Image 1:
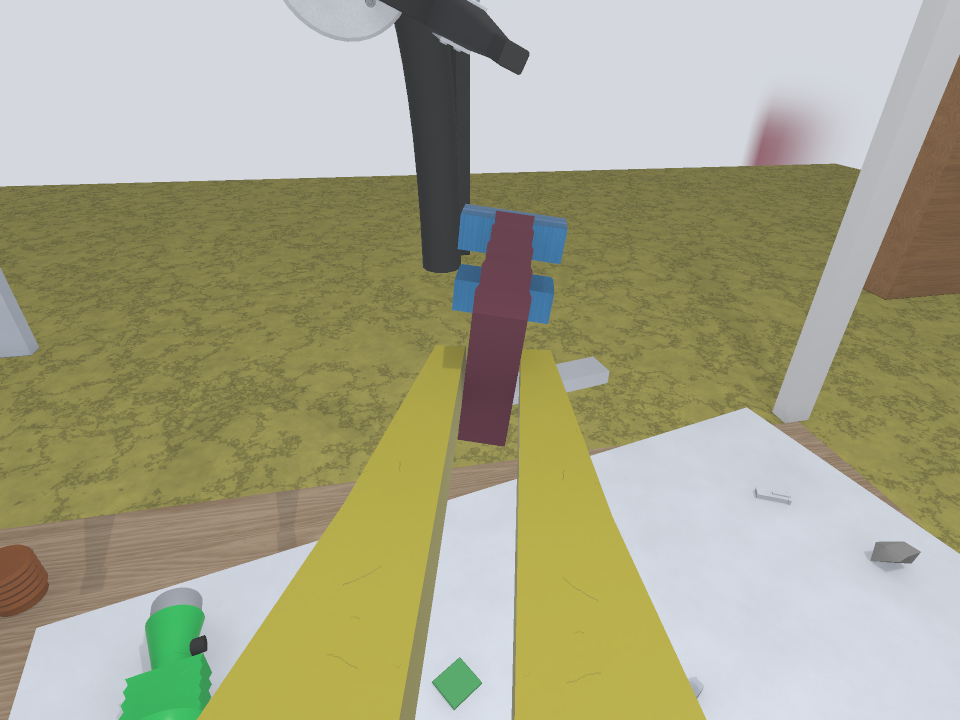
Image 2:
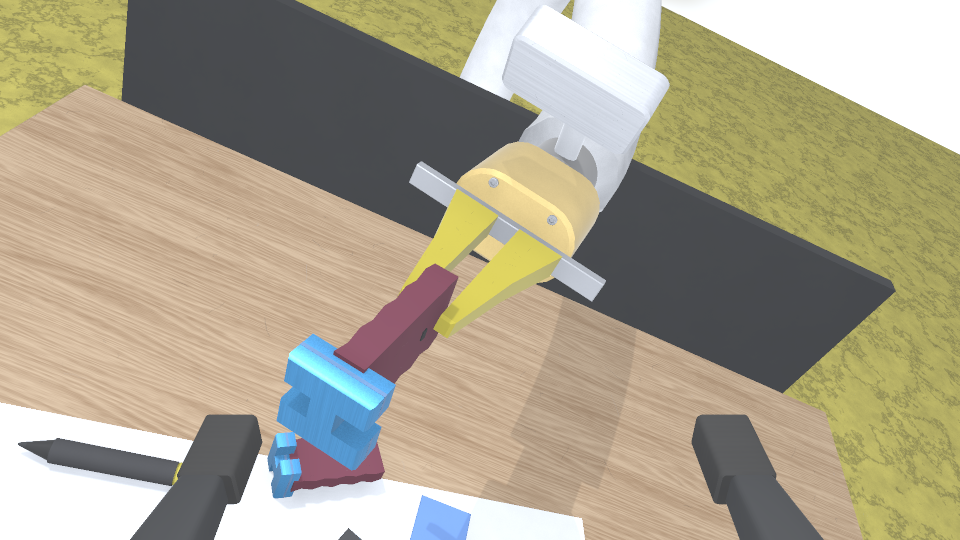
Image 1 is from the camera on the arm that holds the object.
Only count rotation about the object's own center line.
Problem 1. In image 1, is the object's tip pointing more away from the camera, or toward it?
Away
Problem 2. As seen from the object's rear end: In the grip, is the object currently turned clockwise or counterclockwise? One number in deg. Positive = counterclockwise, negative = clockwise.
-6
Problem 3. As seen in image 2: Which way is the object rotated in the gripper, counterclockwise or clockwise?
Counterclockwise
